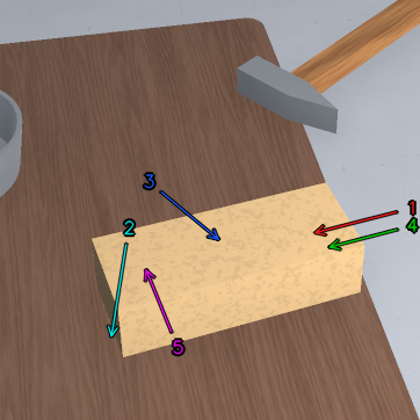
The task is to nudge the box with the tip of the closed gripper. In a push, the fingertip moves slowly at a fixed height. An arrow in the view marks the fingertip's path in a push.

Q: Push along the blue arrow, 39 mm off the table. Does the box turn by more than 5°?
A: No
